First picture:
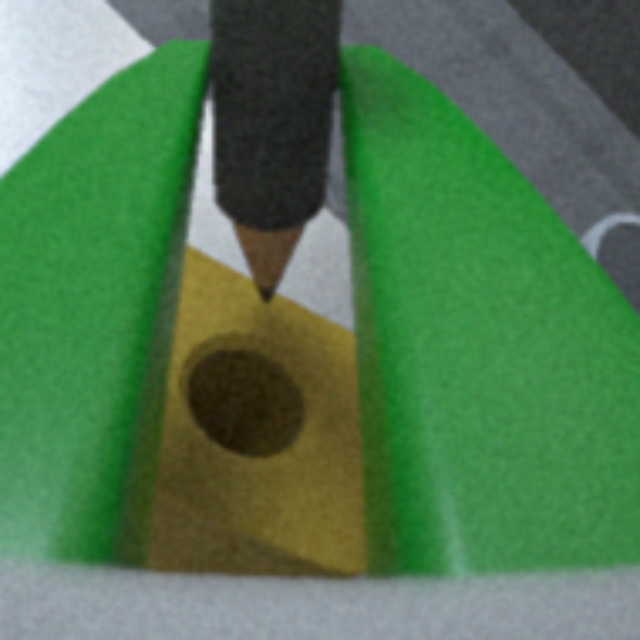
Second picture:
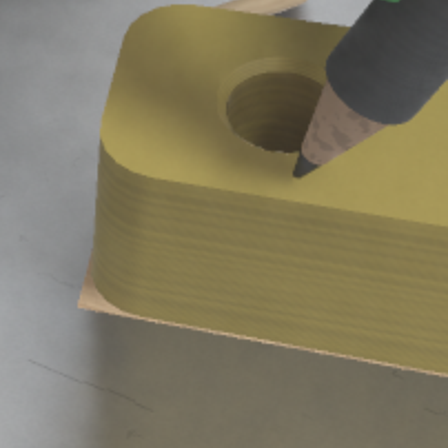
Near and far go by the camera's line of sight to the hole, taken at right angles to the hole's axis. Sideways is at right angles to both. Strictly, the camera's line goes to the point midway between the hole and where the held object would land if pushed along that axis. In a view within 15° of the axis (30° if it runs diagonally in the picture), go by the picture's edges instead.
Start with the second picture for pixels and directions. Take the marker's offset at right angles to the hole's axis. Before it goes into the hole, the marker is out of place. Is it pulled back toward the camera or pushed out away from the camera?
Pulled back
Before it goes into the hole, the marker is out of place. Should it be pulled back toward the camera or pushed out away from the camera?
Pushed out
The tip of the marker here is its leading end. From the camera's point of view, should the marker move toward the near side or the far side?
Toward the far side.
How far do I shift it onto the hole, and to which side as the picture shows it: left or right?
4.3 mm to the left
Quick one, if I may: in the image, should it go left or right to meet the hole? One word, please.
left
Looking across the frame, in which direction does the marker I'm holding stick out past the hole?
To the right.
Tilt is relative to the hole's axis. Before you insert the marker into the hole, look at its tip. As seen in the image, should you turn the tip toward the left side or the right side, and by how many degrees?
The right side, 21 degrees
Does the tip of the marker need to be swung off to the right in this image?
Yes.
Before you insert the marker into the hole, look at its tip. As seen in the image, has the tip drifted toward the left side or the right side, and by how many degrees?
The left side, 21 degrees
